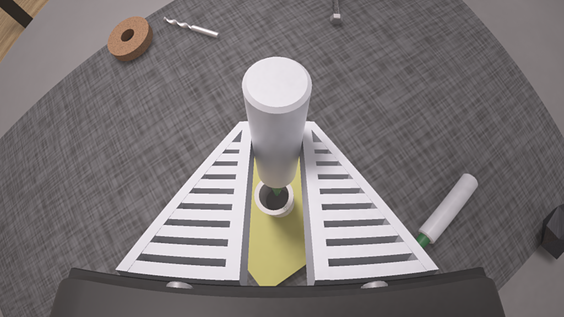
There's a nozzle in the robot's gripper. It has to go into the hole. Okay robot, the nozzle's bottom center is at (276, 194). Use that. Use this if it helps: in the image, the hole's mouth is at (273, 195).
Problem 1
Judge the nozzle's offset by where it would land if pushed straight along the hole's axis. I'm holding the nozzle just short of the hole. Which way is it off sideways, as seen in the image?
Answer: Right.
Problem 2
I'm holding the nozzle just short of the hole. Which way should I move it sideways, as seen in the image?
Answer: Left.
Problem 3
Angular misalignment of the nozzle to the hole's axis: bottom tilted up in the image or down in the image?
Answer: Down
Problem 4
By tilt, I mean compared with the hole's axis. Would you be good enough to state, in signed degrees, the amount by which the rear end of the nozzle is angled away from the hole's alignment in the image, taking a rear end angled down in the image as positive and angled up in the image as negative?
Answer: -8°
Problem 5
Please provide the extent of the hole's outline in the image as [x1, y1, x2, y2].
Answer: [258, 180, 288, 210]
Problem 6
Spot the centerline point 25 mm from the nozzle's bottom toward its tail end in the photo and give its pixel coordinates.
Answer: (276, 179)
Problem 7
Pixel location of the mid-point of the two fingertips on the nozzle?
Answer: (276, 136)
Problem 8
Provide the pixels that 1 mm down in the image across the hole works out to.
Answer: 1.9
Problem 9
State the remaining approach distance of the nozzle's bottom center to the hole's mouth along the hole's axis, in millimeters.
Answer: Can't tell exactly when looking along the axis: about 0 to 13 mm. A side view would settle it.
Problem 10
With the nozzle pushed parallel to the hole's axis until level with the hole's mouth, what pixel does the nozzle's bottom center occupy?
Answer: (277, 194)
